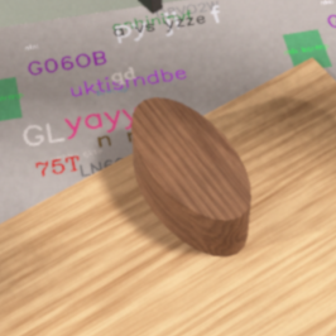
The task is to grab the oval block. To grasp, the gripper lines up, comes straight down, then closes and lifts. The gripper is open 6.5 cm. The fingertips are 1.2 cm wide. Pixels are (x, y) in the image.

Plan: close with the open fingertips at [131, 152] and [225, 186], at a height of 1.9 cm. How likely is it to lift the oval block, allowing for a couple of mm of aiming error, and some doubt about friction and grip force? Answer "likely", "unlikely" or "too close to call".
unlikely
